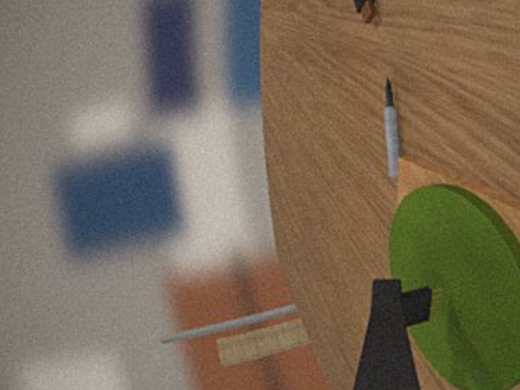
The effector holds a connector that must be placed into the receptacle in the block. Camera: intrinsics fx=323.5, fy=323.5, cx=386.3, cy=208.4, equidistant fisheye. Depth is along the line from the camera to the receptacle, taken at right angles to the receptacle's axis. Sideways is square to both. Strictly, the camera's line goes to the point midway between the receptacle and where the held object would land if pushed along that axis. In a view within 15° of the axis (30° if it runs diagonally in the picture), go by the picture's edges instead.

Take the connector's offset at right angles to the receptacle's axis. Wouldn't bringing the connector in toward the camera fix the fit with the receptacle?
Yes
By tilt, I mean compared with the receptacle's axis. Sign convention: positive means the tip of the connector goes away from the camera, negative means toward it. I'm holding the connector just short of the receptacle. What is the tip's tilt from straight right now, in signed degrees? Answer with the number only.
-6
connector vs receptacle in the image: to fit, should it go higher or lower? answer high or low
low
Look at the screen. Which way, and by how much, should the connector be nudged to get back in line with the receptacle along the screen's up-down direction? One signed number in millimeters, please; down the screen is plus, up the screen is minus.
+11.4 mm
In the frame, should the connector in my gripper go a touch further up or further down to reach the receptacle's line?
down
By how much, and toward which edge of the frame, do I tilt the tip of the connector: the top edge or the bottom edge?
7° toward the top edge
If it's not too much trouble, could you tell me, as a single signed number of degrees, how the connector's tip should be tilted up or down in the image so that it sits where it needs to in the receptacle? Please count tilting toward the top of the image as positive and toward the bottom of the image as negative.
+7°
